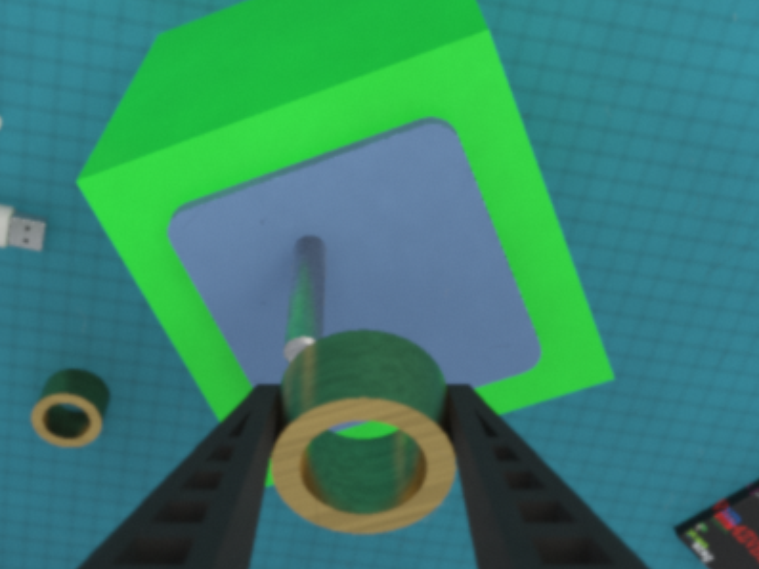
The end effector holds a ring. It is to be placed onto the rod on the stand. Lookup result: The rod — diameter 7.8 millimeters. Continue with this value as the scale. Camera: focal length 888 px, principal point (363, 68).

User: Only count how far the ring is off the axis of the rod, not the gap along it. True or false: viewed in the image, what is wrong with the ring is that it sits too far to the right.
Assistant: True
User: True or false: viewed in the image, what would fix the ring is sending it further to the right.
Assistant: False
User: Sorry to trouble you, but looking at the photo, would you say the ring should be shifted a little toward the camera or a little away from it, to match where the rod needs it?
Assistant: away
